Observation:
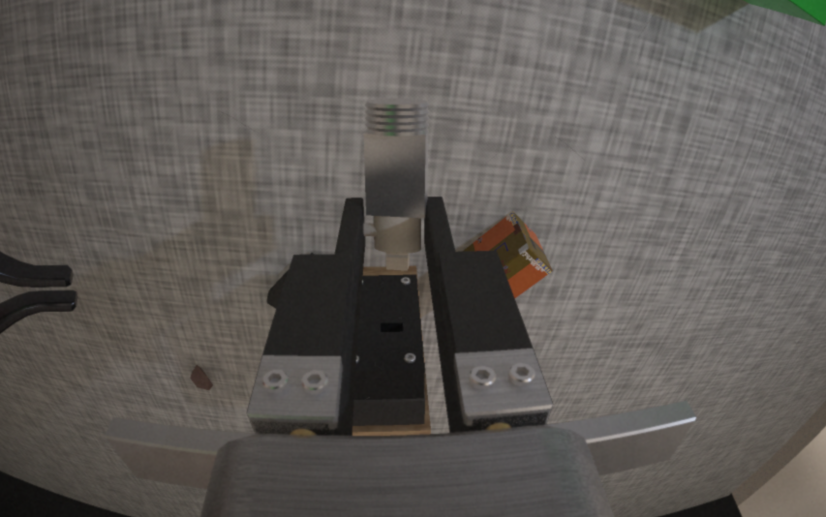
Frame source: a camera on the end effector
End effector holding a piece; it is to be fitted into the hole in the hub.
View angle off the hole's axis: 44.5 degrees
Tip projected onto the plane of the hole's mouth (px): [398, 321]
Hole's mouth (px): [391, 327]
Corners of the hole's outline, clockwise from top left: [380, 323], [402, 322], [403, 331], [380, 332]
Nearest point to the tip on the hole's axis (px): [389, 273]
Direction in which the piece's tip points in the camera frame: [-0.02, 0.92, 0.40]
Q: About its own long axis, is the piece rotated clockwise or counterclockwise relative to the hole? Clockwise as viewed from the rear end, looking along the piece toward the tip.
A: Clockwise
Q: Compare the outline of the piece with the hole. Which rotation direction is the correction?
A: Counterclockwise
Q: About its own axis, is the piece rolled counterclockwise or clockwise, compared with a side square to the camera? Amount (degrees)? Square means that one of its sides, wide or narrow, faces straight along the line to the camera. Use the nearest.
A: Clockwise, 9.2 degrees
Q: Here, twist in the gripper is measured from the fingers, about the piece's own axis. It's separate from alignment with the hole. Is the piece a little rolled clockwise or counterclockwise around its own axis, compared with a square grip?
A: Clockwise
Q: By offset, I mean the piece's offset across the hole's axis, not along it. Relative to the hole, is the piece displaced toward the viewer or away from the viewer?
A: Away from the viewer
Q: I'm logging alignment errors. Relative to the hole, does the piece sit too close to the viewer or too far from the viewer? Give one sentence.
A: It sits too far from the viewer.
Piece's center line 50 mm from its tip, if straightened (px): [396, 145]
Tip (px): [397, 267]
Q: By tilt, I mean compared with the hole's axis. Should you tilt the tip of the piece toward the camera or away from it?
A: away
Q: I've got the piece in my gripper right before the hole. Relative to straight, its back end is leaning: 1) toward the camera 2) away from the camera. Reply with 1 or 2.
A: 2
